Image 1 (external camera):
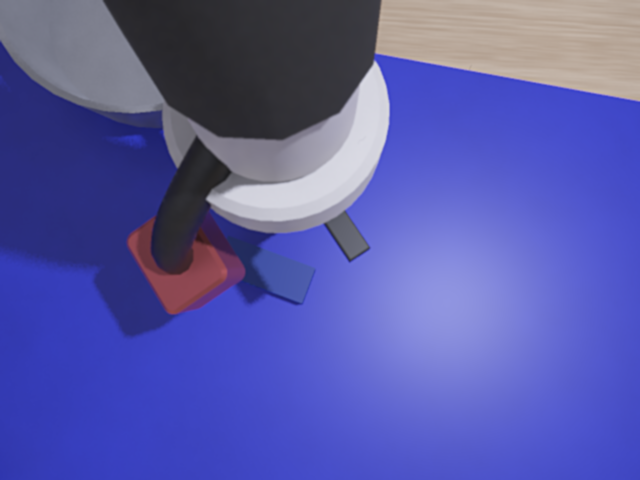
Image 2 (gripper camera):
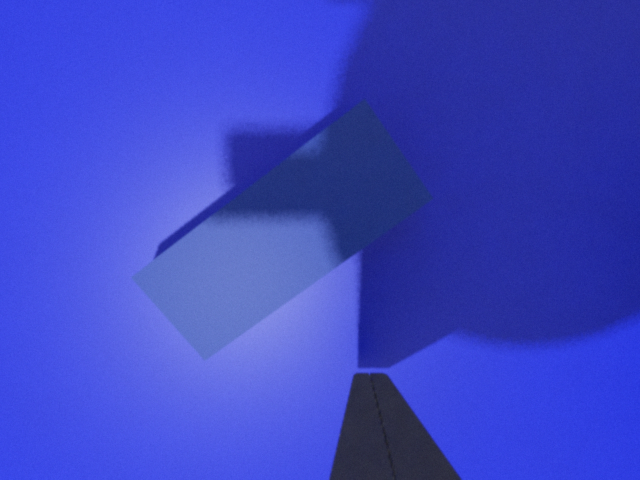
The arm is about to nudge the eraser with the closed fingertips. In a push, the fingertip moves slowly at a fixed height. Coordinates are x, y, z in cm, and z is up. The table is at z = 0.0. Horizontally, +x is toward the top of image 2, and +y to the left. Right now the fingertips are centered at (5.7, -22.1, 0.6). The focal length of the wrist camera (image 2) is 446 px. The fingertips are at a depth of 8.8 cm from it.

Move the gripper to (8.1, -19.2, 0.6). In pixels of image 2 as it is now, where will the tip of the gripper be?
(216, 268)

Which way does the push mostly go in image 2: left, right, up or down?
left

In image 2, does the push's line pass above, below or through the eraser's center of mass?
Below it

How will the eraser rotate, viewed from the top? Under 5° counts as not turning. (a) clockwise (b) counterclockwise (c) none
a

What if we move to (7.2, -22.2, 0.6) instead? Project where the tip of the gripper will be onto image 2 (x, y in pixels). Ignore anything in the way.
(374, 312)
